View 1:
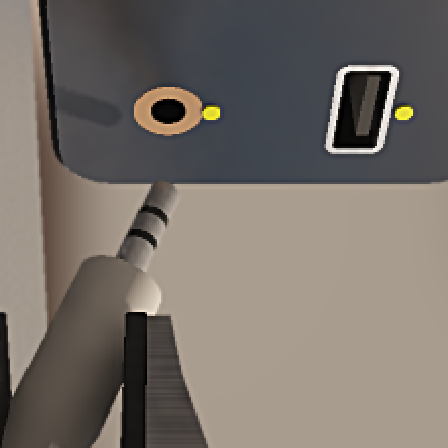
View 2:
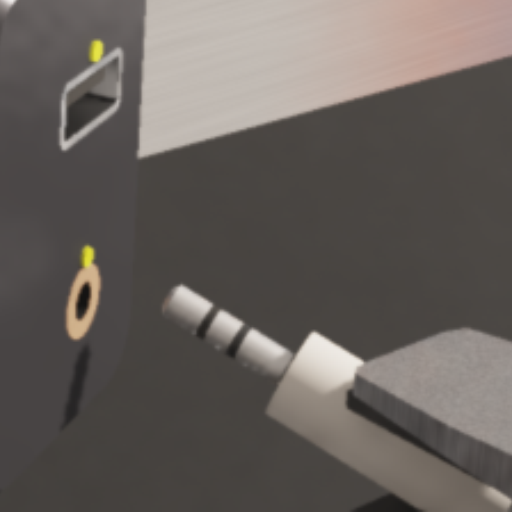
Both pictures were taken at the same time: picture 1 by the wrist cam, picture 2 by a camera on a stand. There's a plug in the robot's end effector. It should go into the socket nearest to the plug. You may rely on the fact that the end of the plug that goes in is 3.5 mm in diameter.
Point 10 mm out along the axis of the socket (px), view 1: (169,178)
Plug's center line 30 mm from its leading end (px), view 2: (434,462)
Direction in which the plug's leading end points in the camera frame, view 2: [-0.83, -0.48, 0.29]
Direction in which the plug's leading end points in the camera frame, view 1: [0.36, -0.74, 0.57]
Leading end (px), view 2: (168,297)
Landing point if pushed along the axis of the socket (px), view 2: (104,282)
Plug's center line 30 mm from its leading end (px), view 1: (58,409)
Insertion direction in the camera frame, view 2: [-0.89, -0.15, 0.43]

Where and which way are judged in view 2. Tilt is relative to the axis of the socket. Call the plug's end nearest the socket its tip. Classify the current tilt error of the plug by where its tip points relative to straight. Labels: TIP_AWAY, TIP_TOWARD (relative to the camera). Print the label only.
TIP_TOWARD

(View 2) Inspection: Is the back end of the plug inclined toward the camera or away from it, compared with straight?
The back end is inclined 11° away from the camera.

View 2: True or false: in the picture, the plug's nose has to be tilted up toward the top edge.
False

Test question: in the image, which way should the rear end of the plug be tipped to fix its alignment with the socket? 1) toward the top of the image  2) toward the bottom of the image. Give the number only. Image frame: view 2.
1

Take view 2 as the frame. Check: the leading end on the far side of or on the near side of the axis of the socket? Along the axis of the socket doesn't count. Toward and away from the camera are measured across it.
Far side

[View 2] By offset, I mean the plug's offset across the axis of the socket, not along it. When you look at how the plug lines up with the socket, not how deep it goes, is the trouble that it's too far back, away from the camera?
Yes
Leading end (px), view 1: (167,188)
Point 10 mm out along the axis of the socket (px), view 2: (176,323)
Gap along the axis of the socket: 7 mm
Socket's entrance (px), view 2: (82,301)
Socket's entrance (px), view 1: (168,111)
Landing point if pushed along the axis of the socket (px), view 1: (166,142)
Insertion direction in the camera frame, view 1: [0.00, -0.78, 0.63]

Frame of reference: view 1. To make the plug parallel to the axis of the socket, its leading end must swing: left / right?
Left

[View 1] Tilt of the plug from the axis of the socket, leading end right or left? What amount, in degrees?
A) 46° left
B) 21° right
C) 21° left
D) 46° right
B
